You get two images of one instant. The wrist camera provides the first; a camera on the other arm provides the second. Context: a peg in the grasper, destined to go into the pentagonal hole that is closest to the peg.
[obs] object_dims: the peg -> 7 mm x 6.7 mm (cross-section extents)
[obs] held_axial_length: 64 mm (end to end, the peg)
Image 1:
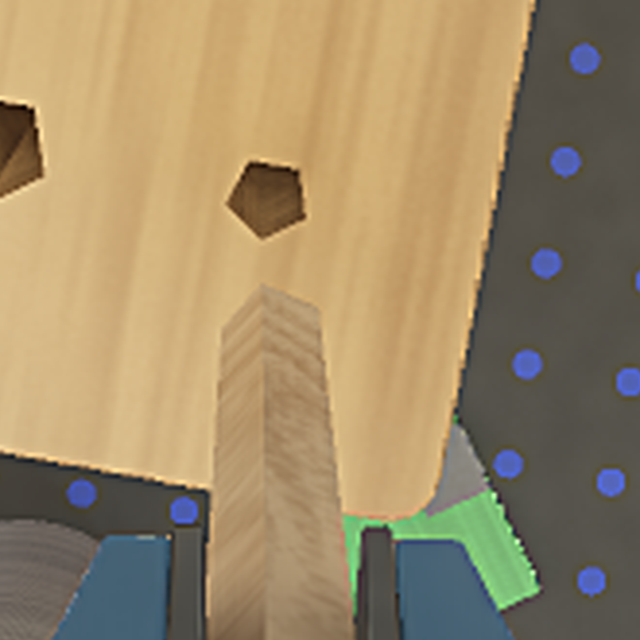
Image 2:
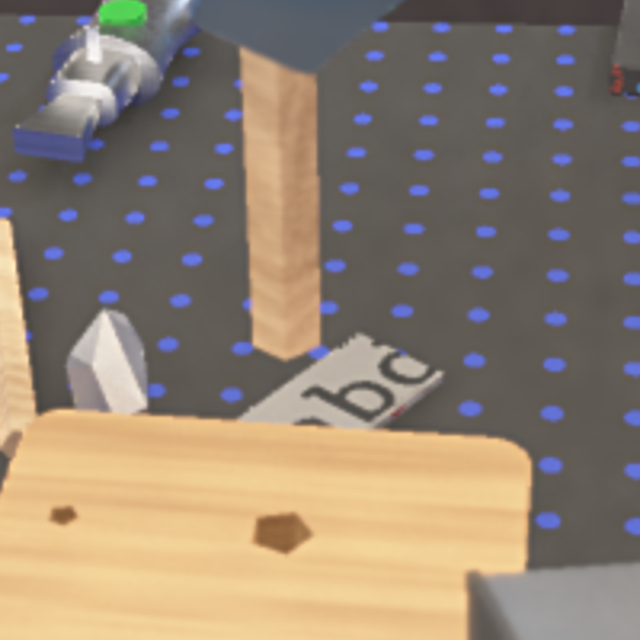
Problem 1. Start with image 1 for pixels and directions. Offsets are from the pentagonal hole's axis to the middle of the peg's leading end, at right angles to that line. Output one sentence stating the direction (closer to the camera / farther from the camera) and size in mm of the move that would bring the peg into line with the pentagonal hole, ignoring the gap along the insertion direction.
Move it 1.4 mm closer to the camera.
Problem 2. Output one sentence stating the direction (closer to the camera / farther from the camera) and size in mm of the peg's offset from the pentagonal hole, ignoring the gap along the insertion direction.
The peg is 1.4 mm farther from the camera.
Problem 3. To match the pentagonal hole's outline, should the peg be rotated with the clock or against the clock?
against
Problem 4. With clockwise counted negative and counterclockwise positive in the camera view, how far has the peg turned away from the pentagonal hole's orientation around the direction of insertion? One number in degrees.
-13°
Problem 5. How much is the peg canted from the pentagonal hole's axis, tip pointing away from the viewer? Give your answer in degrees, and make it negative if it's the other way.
0
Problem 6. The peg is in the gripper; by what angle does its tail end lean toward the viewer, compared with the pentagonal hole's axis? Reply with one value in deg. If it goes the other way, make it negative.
0
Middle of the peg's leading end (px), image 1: (273, 333)
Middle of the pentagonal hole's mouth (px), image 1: (268, 198)
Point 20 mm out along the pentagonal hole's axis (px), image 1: (270, 278)
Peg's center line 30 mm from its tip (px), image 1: (280, 568)
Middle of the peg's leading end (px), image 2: (287, 339)
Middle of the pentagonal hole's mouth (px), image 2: (281, 532)
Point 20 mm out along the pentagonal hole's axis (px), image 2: (276, 394)
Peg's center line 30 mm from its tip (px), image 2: (279, 87)
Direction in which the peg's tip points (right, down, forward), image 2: [0.08, 0.78, 0.62]
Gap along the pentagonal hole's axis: 27.1 mm
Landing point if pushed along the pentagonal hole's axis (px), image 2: (293, 531)
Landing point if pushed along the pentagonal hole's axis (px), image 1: (269, 213)
